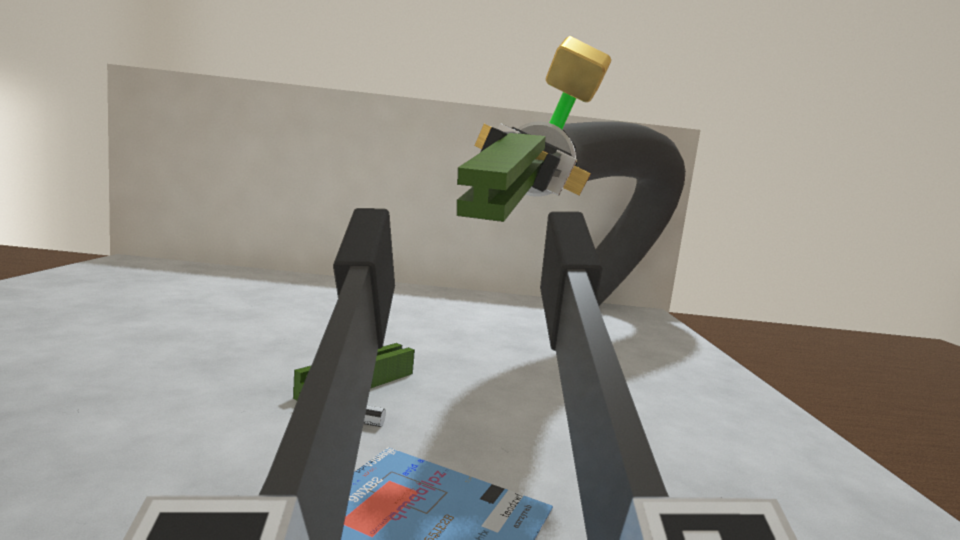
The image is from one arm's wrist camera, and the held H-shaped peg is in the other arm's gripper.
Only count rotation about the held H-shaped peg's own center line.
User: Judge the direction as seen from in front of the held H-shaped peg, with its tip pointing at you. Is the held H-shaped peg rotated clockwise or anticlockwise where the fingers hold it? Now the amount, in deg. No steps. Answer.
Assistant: Anticlockwise, 20 degrees

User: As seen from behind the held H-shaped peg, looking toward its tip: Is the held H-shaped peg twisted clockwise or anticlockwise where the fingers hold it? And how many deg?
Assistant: Clockwise, 20 degrees

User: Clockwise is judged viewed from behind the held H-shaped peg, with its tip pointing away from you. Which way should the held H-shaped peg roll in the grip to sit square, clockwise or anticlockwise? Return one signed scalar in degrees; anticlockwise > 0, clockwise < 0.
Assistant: 20
